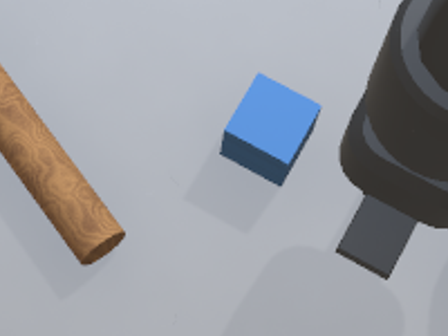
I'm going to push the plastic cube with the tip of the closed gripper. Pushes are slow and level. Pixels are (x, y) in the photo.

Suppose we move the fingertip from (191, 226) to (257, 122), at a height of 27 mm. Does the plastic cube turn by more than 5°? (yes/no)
yes
